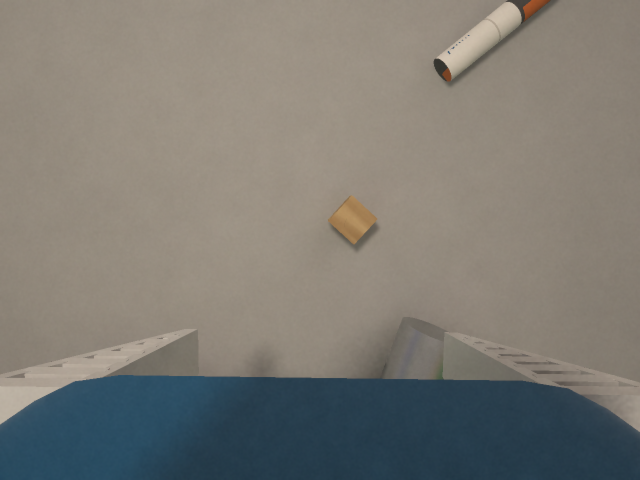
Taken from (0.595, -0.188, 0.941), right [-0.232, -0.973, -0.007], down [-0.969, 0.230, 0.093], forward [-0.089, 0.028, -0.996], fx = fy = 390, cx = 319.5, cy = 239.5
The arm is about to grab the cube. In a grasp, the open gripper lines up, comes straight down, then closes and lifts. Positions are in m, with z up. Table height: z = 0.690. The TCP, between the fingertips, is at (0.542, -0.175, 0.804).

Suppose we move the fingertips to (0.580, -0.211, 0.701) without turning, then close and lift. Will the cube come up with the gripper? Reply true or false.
true
